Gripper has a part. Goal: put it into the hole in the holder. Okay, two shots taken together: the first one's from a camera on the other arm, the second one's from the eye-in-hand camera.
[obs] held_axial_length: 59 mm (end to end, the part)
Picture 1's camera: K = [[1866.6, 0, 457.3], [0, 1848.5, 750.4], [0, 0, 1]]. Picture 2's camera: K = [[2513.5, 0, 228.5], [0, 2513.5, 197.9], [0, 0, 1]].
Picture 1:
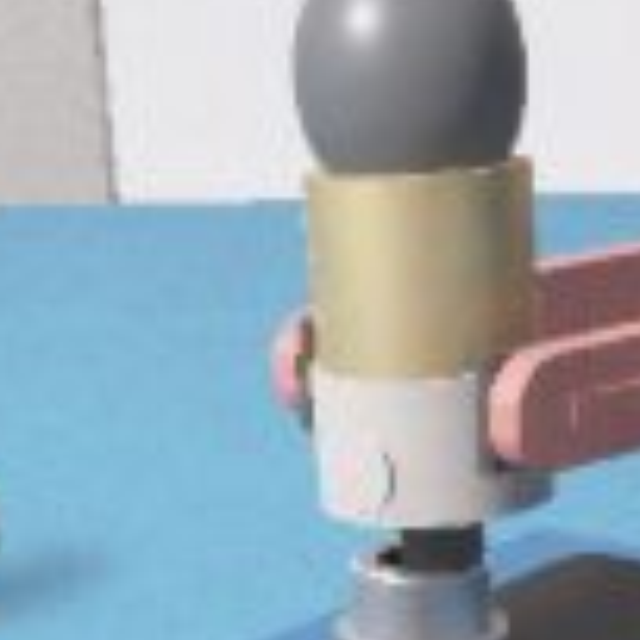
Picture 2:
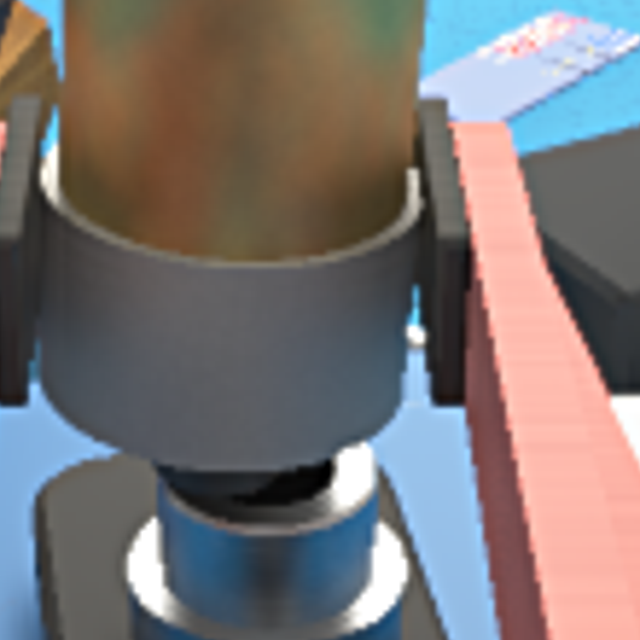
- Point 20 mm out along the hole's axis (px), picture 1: [416, 378]
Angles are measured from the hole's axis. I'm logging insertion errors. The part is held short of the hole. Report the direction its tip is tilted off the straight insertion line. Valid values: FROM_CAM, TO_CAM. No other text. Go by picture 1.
TO_CAM
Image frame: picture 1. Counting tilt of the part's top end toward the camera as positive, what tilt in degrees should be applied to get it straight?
2°
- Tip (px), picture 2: [215, 462]
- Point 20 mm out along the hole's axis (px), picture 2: [270, 214]
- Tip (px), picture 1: [443, 560]
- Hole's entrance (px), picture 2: [267, 467]
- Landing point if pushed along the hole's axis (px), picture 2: [215, 467]
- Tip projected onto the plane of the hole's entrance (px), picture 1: [444, 563]
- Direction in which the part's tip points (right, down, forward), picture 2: [-0.06, 0.90, 0.44]
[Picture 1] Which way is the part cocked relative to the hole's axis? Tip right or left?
Right
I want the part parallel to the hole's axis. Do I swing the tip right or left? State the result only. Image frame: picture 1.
Left
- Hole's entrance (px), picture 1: [420, 556]
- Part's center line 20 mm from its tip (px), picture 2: [231, 207]
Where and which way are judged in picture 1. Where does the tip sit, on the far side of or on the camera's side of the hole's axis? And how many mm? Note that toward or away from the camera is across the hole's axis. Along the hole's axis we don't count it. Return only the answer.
2.7 mm to the camera's side
